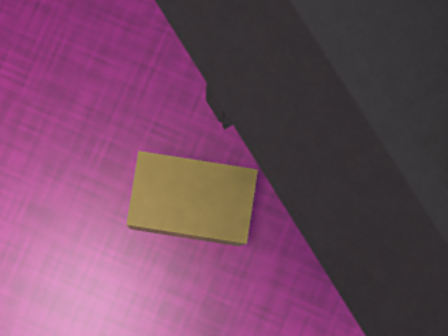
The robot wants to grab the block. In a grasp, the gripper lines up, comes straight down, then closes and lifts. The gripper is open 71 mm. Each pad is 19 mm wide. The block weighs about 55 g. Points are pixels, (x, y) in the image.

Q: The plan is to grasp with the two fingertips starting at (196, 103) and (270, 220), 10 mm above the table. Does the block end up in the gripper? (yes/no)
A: no
